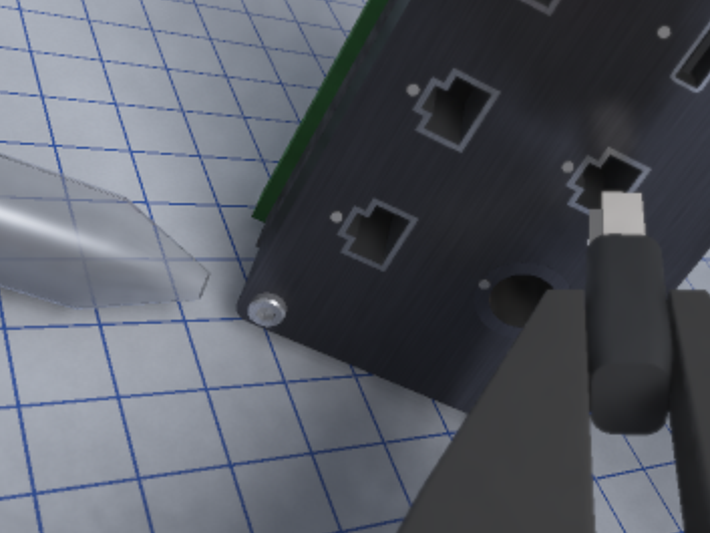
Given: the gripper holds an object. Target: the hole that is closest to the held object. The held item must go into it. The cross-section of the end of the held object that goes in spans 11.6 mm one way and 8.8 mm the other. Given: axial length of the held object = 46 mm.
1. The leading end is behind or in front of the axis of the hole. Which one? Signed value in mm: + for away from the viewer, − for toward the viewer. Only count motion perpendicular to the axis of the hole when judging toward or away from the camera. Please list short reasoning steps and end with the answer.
Leading end at (620,221), hole at (608,186)
Gap along the axis ≈ 6.8 mm
Pushed straight in, it lands at (618,198)
Its miss has a component of 13.1 px away from the viewer
Scale that way ≈ 4.65 px/mm
Offset = 13.1 / 4.65 = 2.8 mm
Answer: 2.8
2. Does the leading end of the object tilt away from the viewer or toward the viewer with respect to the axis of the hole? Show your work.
Leading end at (620,221)
30 mm back along its center line: (626,326)
If it were straight, that would be at (633,342)
The difference has a component of 16.3 px toward the viewer
At about 5.2 px/mm, that's 16.3 / 5.2 = 3.1 mm
Its tail end leans asin(3.1 / 30) = 6° that way, so its leading end points away from the viewer
Answer: Away
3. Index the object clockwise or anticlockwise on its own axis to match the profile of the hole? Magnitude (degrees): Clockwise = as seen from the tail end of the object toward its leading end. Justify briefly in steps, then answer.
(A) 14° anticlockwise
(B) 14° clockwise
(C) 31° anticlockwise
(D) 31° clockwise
Across its leading end, its midline runs from (595,220) to (646,222)
Matched to the hole, that would run from (599,209) to (642,233)
So it's rolled about 31° anticlockwise
Answer: D
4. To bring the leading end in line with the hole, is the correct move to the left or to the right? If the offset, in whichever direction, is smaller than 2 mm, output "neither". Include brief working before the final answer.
Leading end at (620,221), hole at (608,186)
Gap along the axis ≈ 6.8 mm
Pushed straight in, it lands at (618,198)
Its miss has a component of 8.7 px to the right
Scale that way ≈ 5.63 px/mm
Offset = 8.7 / 5.63 = 1.5 mm
Answer: neither
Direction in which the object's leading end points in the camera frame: [0.04, -0.39, 0.92]
